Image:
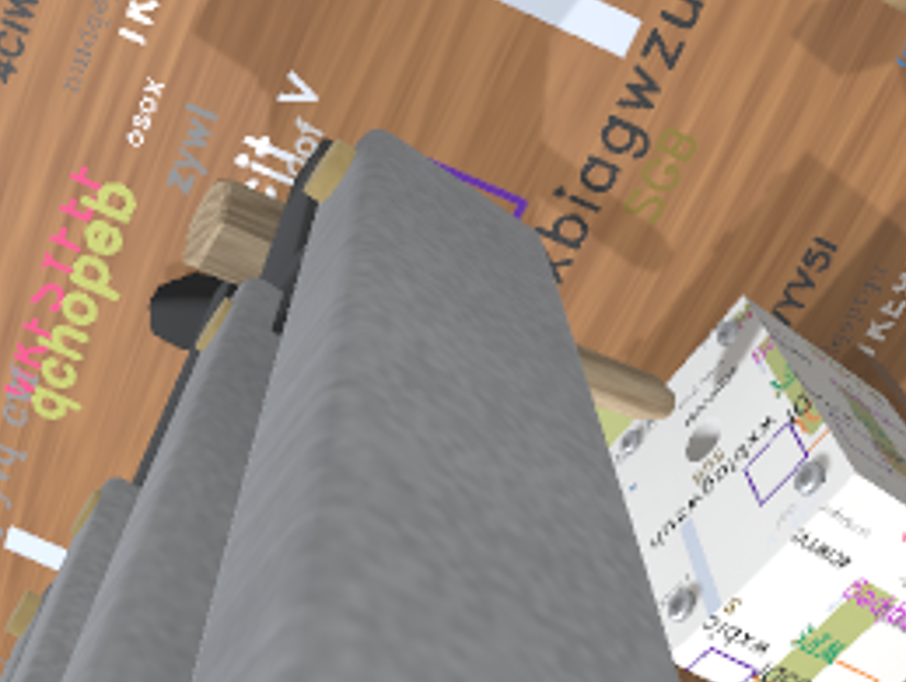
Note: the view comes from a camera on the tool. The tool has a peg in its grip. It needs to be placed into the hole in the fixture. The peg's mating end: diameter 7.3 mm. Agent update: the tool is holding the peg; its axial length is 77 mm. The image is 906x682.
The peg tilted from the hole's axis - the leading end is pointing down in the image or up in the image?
up

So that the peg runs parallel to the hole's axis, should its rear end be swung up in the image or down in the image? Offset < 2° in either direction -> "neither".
up

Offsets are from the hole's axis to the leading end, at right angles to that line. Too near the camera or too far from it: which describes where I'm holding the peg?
Too far from it.

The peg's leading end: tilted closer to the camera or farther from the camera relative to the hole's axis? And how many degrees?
farther, 15°

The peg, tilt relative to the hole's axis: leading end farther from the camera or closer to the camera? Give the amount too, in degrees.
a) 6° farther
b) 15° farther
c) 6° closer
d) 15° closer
b

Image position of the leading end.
(664, 404)

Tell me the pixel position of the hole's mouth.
(703, 439)

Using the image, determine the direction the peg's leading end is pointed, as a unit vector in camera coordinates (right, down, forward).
[0.82, 0.40, 0.42]

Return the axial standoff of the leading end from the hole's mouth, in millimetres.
7.1 mm

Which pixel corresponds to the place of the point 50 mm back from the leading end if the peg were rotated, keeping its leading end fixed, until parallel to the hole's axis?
(394, 231)

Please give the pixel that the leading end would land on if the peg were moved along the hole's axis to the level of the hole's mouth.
(697, 425)
